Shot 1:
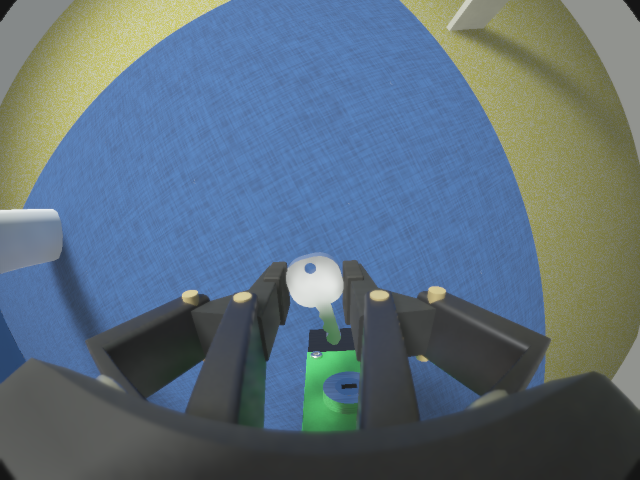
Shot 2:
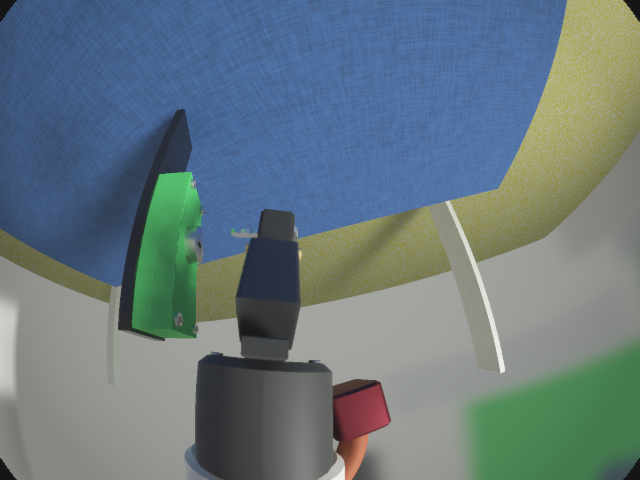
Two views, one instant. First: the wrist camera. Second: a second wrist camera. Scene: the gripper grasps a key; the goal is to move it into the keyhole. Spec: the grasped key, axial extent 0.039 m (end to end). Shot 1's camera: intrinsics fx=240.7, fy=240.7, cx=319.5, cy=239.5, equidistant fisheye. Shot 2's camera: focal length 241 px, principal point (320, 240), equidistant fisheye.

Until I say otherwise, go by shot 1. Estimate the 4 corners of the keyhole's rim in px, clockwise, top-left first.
(341, 384), (356, 383), (357, 387), (341, 389)

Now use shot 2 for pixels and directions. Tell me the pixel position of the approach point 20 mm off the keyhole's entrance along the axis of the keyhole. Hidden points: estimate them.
(231, 243)

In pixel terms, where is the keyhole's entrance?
(199, 244)

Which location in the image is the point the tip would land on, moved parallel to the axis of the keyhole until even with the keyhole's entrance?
(197, 233)

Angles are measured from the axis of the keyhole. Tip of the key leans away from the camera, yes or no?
Yes

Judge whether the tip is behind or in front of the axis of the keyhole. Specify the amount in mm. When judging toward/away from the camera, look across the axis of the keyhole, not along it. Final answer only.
3 mm in front

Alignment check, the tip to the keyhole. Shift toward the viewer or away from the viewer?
away

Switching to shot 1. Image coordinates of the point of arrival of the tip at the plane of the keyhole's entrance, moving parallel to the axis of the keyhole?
(335, 381)

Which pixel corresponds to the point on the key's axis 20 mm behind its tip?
(322, 303)

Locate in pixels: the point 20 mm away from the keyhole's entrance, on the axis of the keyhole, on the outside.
(350, 348)

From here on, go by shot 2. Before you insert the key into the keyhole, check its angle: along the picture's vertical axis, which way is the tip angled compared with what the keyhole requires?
Up

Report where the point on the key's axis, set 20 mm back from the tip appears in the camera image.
(263, 233)

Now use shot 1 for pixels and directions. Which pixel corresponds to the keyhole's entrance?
(349, 386)

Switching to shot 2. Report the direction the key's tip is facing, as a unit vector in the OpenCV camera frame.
[-1.00, -0.02, 0.05]

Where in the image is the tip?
(231, 232)

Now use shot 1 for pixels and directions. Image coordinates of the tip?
(335, 342)

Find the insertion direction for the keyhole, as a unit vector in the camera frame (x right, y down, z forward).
[0.03, 1.00, 0.09]

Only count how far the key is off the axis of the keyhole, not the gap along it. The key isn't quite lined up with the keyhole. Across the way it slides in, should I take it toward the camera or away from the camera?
toward

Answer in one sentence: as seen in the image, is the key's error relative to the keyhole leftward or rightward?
Its error is leftward.
